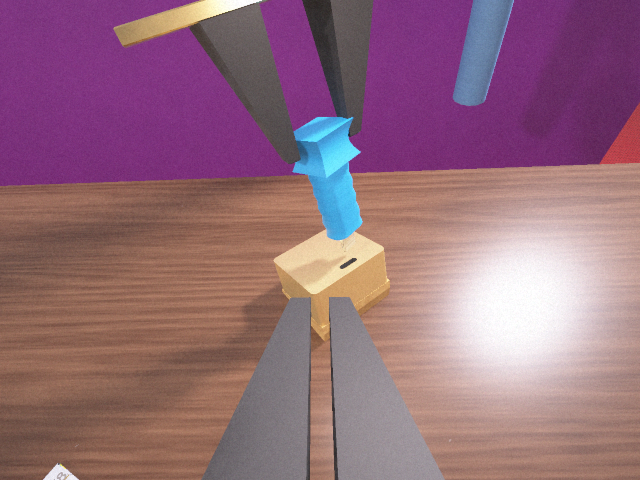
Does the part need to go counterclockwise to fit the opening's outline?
No
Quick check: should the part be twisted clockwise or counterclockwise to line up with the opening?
clockwise
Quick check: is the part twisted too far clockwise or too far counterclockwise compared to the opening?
counterclockwise
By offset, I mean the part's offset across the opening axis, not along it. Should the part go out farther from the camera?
No
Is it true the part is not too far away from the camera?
No
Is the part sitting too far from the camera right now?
Yes
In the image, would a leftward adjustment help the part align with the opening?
Yes
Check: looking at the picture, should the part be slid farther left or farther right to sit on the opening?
Farther left
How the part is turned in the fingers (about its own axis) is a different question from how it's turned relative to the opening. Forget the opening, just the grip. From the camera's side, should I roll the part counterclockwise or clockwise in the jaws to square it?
clockwise
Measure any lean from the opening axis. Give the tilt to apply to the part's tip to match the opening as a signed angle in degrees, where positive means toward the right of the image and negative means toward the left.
-4°
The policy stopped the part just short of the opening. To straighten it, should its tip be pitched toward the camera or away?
Its tip should be pitched toward the camera.
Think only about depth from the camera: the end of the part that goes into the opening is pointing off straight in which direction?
Away from the camera
